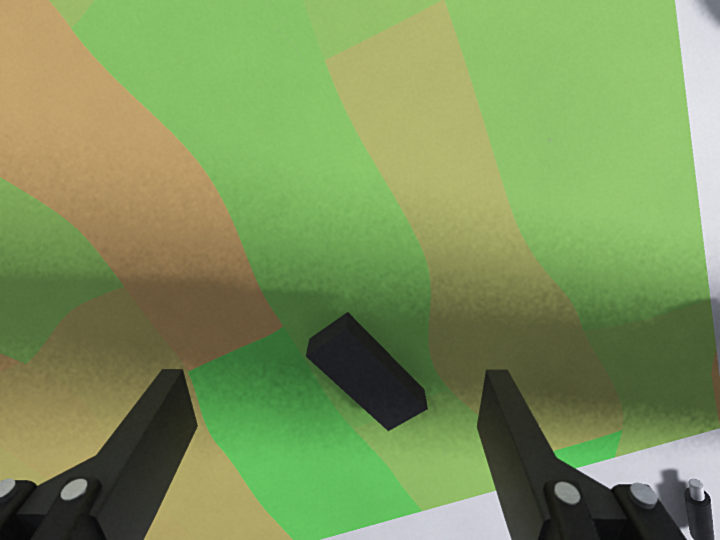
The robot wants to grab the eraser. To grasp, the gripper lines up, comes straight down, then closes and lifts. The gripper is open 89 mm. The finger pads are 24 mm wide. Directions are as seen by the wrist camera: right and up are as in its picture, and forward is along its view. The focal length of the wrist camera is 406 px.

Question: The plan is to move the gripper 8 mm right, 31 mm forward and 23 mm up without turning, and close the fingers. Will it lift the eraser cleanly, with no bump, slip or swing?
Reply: No.

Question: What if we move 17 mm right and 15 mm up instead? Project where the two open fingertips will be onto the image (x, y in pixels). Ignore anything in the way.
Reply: (244, 351) and (535, 352)

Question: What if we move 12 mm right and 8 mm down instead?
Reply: (230, 424) and (520, 425)

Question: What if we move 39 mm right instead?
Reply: (317, 399) and (609, 399)
